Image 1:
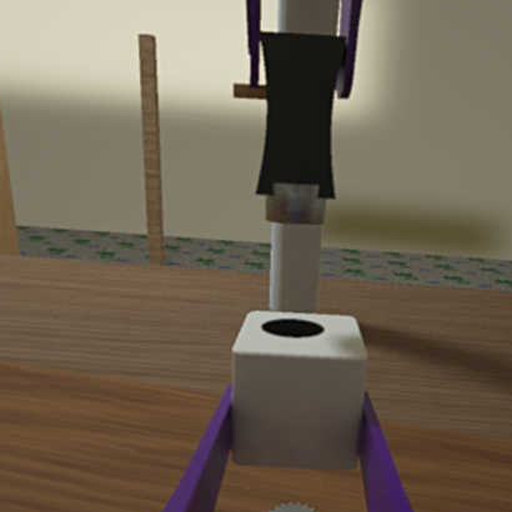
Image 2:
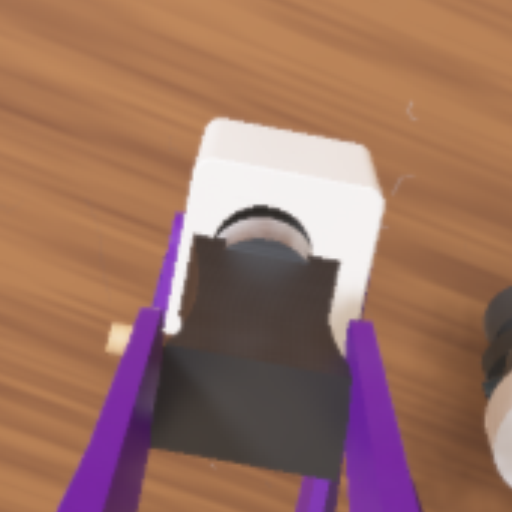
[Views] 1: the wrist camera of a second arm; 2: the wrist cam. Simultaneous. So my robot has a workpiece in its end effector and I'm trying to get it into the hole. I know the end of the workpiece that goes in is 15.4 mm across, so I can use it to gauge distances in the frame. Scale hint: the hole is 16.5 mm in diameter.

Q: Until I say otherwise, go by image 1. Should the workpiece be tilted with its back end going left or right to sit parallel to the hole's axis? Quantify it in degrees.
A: 0°
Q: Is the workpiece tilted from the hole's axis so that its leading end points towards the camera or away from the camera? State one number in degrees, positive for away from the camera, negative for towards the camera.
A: 0
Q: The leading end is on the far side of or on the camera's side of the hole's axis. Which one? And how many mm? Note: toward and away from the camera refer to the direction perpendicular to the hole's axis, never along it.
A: 7.0 mm to the far side
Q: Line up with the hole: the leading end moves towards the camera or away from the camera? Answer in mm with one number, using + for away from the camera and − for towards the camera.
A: -7.0
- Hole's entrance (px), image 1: (292, 327)
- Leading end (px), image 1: (294, 221)
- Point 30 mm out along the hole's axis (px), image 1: (298, 209)
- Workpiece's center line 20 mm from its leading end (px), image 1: (298, 139)
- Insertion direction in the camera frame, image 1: [-0.06, 0.96, 0.27]
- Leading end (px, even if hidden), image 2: (260, 270)
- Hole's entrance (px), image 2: (261, 254)
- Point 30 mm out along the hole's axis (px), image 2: (257, 330)
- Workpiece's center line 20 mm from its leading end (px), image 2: (256, 328)
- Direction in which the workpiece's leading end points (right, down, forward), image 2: [0.01, -0.21, 0.98]
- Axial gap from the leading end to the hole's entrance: 26.2 mm
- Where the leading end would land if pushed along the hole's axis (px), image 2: (263, 212)
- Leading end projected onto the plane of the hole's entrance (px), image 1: (290, 319)
